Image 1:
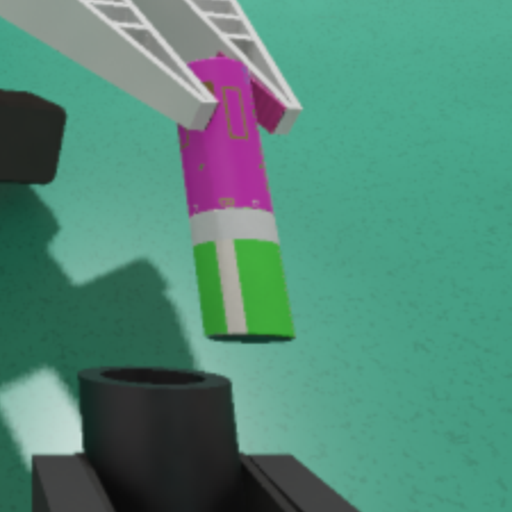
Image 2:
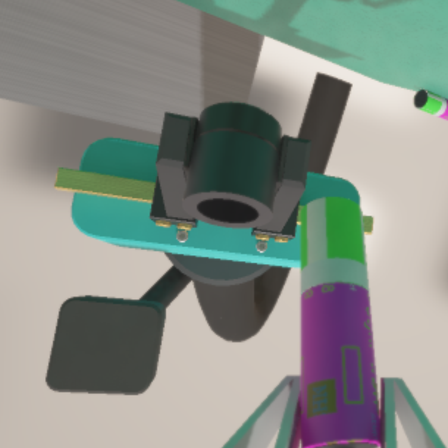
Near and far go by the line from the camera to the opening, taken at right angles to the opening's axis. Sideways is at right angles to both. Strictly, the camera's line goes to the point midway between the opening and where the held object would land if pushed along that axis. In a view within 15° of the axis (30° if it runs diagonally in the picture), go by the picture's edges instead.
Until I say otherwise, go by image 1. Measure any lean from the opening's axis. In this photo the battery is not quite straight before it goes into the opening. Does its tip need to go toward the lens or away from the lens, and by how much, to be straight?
Away from the lens, 11°
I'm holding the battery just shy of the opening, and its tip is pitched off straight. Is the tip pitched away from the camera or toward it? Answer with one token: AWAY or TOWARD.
TOWARD
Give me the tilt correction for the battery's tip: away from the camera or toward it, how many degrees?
Away from the camera, 11°
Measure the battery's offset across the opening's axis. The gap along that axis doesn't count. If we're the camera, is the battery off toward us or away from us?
away from us
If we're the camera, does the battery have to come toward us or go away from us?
toward us
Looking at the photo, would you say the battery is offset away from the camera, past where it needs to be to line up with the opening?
Yes
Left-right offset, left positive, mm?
-15.0 mm
